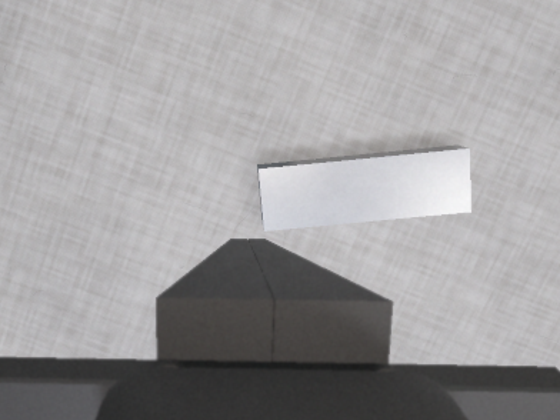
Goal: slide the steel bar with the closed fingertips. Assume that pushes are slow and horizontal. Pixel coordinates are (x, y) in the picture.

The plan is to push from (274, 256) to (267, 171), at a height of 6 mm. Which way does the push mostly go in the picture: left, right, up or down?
up

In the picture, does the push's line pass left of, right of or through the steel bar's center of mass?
Left of it

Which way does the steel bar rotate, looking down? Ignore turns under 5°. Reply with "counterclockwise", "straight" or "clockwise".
clockwise
